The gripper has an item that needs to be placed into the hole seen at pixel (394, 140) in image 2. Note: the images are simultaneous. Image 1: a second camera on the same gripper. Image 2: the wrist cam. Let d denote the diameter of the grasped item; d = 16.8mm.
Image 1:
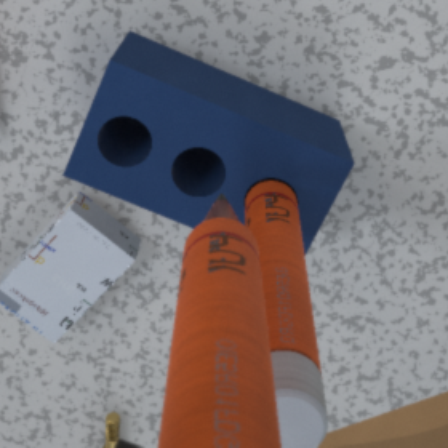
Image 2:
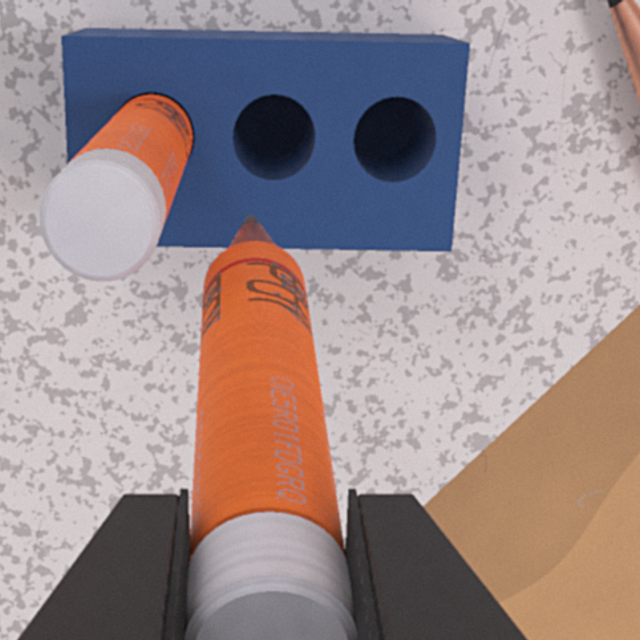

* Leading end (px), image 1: [221, 196]
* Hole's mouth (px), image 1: [124, 141]
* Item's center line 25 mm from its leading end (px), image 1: [221, 232]
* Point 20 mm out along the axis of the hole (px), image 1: [113, 168]
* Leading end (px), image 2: [250, 219]
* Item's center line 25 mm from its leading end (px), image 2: [253, 265]
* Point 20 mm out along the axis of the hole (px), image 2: [406, 153]
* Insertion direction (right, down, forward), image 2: [0.00, -0.42, 0.91]
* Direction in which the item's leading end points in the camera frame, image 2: [-0.02, -0.53, 0.85]
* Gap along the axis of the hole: 33.0 mm
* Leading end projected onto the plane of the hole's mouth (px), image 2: [251, 189]
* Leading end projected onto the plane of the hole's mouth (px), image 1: [225, 149]

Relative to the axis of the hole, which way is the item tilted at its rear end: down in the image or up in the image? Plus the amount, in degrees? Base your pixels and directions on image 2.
7° down

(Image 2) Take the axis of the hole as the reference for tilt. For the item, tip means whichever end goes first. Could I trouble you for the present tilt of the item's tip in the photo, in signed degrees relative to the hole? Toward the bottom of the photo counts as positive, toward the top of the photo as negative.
-7°

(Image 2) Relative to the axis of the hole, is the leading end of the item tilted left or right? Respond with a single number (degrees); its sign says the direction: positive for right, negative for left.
-1

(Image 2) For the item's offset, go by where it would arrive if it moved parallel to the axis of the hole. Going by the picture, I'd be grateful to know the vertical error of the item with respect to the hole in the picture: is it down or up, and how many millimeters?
Down, 10.4 mm
